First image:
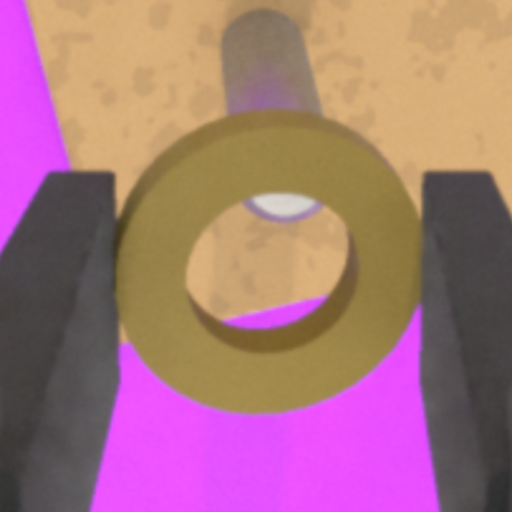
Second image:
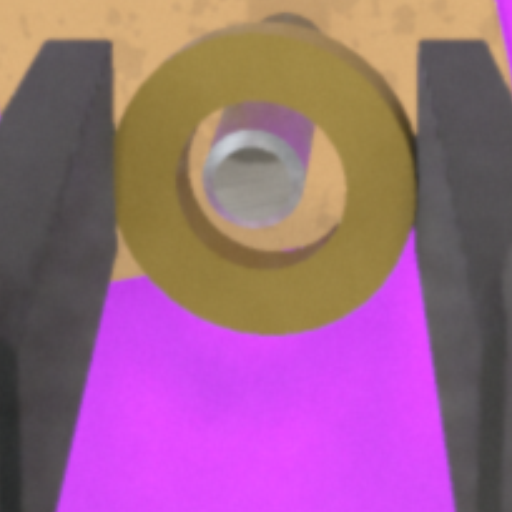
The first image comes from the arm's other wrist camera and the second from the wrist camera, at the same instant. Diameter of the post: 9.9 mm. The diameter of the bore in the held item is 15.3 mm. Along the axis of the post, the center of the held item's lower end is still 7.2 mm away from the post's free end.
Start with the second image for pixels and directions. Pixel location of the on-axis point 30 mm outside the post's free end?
(215, 324)

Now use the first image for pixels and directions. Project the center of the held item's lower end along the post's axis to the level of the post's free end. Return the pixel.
(260, 221)

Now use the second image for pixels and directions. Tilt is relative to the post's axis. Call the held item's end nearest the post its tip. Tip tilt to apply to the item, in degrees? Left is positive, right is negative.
+7.1°

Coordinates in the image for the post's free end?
(252, 184)

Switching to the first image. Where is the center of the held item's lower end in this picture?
(264, 251)

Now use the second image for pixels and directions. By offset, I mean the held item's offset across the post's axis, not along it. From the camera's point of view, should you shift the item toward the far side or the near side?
The far side

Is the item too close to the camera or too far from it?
Too close

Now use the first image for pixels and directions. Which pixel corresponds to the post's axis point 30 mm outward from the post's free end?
(311, 315)

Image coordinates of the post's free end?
(286, 178)

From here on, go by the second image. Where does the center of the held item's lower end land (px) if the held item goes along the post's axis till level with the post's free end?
(277, 142)

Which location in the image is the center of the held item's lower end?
(270, 169)
